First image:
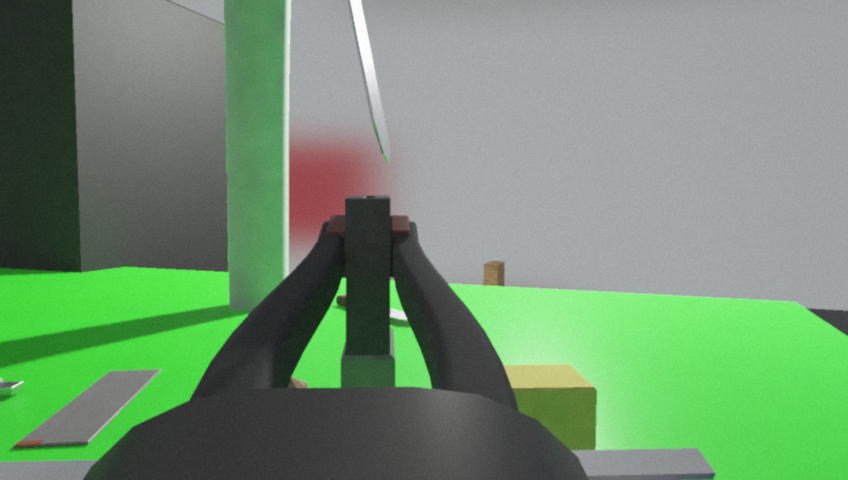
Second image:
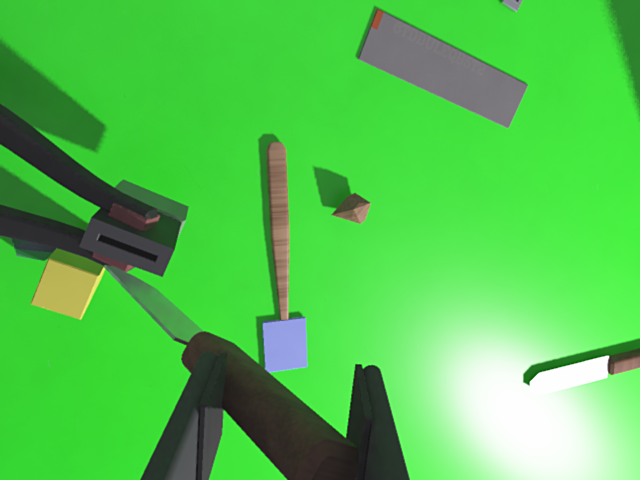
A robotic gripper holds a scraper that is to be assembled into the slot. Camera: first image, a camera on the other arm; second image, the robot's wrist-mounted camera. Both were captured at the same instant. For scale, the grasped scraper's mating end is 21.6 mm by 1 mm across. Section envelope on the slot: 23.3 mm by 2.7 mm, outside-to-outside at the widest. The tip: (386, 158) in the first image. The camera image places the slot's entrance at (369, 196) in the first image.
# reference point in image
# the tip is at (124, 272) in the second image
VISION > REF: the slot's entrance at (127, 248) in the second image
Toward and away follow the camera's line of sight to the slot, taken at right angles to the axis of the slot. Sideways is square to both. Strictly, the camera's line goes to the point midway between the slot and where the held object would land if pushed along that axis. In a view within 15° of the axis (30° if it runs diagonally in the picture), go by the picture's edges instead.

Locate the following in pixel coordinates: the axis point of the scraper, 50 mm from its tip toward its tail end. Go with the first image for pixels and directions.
(359, 25)
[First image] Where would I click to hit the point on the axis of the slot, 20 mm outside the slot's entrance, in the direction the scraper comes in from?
(369, 132)
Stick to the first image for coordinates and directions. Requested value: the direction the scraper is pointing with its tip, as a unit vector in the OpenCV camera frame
[0.20, 0.94, -0.28]
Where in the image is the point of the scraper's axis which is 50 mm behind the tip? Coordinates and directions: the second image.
(173, 318)
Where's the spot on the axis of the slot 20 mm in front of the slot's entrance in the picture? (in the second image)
(119, 264)
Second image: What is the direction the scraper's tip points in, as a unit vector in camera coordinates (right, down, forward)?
[-0.60, -0.25, 0.76]
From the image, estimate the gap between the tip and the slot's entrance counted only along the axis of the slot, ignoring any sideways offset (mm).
12 mm
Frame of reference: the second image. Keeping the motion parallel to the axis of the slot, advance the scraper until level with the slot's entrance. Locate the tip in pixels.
(129, 261)
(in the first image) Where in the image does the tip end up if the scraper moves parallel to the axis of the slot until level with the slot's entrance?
(385, 196)
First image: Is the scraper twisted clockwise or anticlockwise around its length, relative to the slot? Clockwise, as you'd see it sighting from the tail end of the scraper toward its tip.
clockwise
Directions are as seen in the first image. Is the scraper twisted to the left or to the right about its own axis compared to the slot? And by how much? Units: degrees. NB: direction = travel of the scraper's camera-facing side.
left, 11.3°
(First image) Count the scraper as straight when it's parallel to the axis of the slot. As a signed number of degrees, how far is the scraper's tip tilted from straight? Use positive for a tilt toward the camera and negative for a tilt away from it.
+23.0°
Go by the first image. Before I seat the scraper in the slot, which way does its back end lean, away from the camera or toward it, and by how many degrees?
Away from the camera, by 23.0 degrees.
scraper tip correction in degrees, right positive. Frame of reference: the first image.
-10.2
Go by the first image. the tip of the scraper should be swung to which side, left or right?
left
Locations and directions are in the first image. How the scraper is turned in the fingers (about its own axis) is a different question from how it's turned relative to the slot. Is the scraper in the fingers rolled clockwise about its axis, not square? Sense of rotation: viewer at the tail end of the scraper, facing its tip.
yes
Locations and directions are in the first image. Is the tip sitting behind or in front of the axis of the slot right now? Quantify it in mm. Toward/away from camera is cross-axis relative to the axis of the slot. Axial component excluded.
behind, 2 mm
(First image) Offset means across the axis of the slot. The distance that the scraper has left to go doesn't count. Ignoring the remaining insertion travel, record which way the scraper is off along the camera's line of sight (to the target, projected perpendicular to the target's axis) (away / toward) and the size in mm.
Away, 2 mm
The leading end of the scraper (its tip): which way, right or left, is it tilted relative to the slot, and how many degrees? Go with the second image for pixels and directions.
Left, 21.6°
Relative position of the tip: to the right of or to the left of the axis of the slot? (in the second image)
right
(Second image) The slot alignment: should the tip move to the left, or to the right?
left
